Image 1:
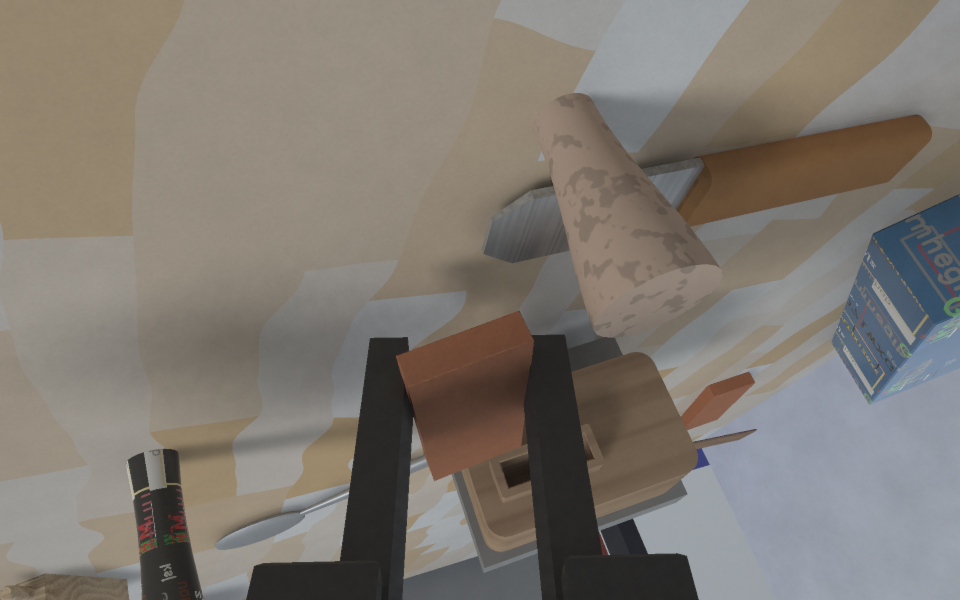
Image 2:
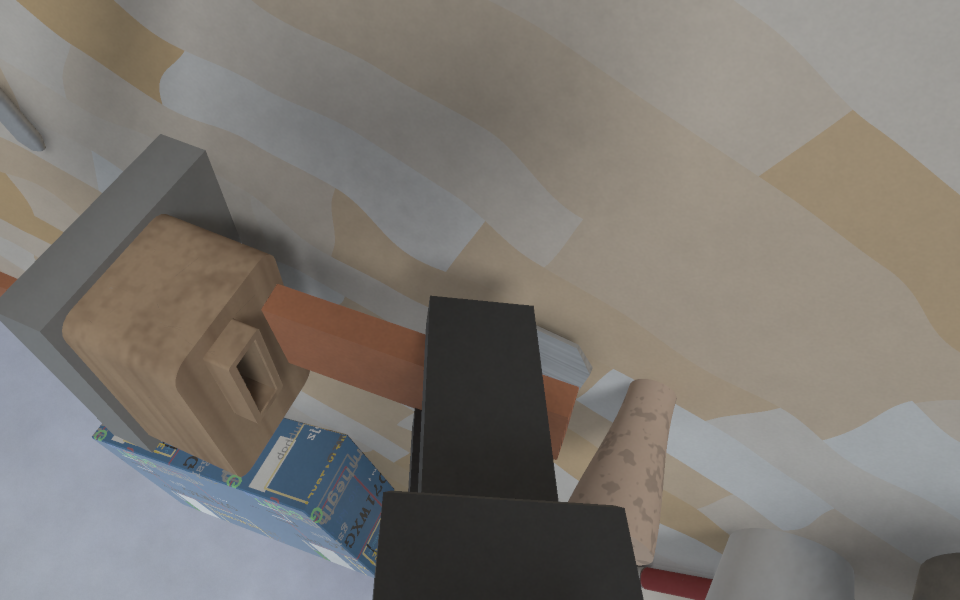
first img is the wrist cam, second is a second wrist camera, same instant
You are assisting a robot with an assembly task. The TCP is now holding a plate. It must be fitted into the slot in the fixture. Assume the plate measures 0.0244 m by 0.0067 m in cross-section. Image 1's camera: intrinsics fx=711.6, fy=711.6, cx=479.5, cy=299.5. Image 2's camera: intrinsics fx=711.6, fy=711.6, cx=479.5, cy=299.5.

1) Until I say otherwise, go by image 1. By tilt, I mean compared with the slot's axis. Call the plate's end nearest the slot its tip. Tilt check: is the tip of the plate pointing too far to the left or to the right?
right
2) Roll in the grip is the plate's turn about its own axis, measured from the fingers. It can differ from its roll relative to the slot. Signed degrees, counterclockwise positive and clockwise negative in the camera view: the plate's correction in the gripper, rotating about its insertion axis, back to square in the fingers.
-21°
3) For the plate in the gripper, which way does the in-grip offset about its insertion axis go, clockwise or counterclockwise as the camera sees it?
counterclockwise
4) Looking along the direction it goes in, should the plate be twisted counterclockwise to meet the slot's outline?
No.
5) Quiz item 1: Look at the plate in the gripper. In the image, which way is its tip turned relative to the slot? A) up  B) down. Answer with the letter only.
B
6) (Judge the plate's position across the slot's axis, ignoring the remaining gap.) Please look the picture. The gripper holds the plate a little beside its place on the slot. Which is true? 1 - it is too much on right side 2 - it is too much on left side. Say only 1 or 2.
2
